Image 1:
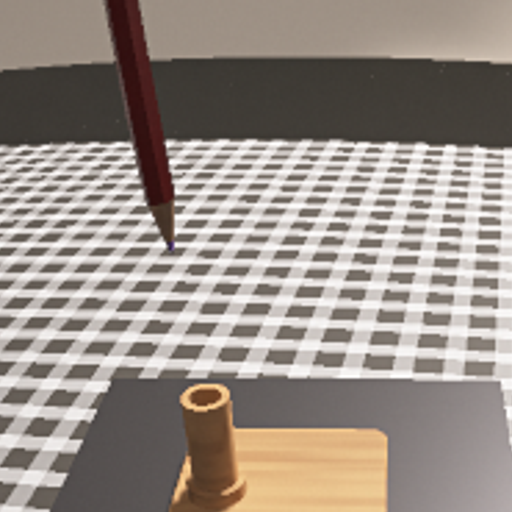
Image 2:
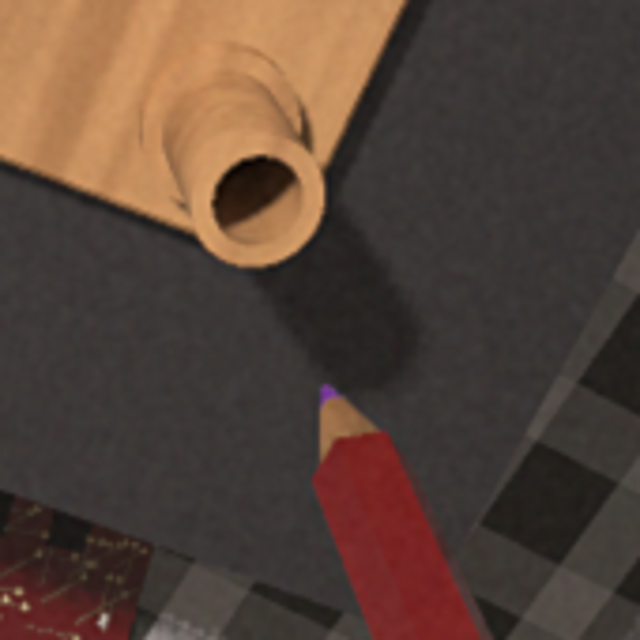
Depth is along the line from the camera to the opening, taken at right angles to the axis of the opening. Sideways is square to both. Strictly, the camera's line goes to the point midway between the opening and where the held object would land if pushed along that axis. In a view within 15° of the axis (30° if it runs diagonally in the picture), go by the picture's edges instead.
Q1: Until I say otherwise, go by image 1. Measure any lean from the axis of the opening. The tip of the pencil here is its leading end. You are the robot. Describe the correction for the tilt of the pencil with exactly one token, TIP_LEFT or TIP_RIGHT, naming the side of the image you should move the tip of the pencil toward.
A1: TIP_LEFT

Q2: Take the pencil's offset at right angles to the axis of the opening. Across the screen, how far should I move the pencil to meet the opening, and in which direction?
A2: 4 mm to the right

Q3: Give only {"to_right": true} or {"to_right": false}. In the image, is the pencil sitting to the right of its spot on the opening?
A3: {"to_right": false}

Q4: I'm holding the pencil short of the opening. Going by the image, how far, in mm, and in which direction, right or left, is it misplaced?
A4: 4 mm, left

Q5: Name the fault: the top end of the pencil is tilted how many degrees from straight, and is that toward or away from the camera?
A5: 2 degrees toward the camera

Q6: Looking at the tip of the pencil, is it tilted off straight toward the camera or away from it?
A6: Away

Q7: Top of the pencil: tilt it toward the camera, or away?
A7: Away
